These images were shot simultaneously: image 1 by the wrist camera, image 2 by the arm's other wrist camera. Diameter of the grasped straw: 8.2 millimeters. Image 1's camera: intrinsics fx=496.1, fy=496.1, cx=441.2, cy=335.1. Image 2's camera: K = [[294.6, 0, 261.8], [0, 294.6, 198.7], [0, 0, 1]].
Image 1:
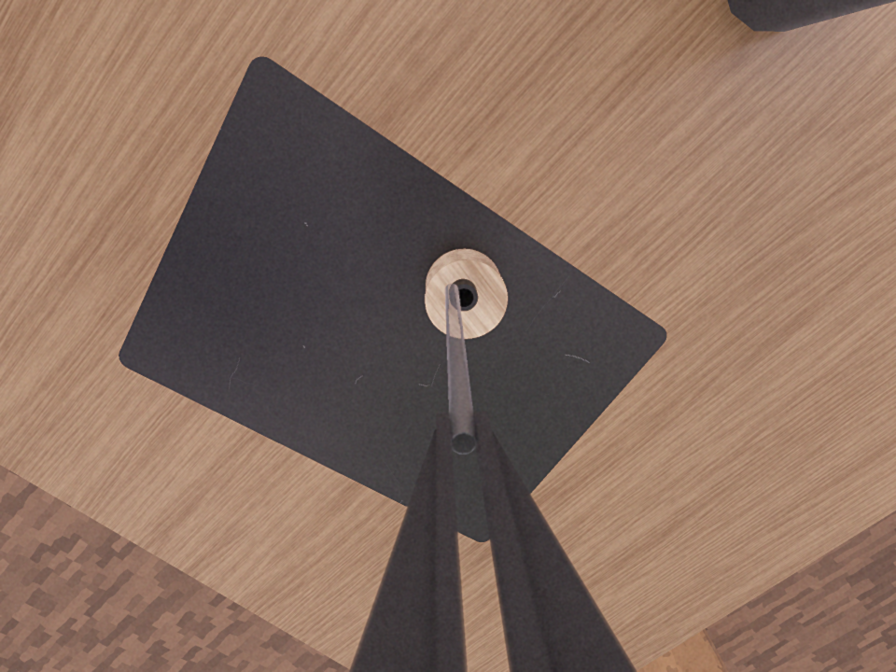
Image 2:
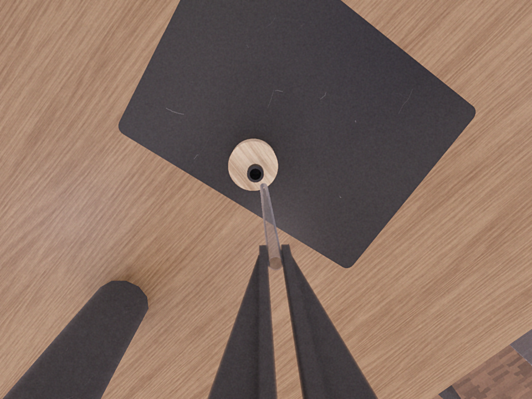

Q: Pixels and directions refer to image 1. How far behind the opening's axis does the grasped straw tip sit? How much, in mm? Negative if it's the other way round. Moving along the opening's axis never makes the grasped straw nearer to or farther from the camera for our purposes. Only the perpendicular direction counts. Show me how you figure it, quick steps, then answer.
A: Leading end at (451, 289), opening at (463, 297)
Gap along the axis ≈ 15.4 mm
Pushed straight in, it lands at (450, 282)
Its miss has a component of 17.1 px toward the viewer
Scale that way ≈ 1.49 px/mm
Offset = 17.1 / 1.49 = 11.5 mm
=> -11.5
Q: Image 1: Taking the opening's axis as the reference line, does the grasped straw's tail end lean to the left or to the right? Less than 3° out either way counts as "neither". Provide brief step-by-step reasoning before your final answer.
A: Leading end at (451, 289)
50 mm back along its center line: (453, 318)
If it were straight, that would be at (455, 318)
The difference has a component of 1.5 px to the left
At about 1.94 px/mm, that's 1.5 / 1.94 = 0.8 mm
Its tail end leans asin(0.8 / 50) = 1° that way, so its leading end points to the right
=> neither
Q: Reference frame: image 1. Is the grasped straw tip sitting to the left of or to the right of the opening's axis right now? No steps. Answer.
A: Left
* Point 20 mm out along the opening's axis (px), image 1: (465, 308)
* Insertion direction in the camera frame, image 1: [-0.02, -0.38, 0.92]
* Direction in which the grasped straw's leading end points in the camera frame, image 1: [0.00, -0.38, 0.93]
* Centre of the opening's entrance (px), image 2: (255, 174)
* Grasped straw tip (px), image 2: (263, 186)
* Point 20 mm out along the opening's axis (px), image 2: (255, 178)
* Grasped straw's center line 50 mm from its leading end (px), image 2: (265, 200)
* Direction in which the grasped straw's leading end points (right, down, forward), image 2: [-0.03, -0.29, 0.96]
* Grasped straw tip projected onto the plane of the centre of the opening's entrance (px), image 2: (263, 183)
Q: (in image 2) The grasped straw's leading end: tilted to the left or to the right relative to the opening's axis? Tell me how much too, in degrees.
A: Left, 1°
